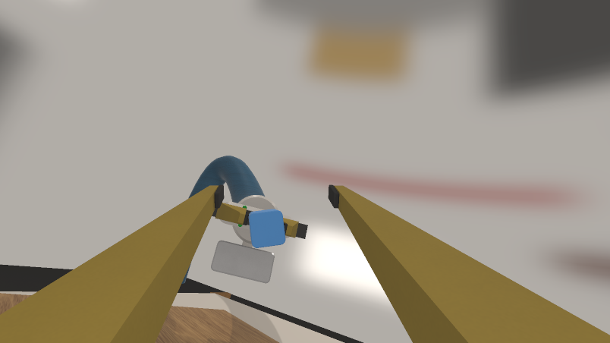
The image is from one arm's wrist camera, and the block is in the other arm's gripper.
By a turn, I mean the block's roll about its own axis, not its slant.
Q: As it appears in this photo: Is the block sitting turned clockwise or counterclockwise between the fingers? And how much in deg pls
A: Counterclockwise, 21 degrees
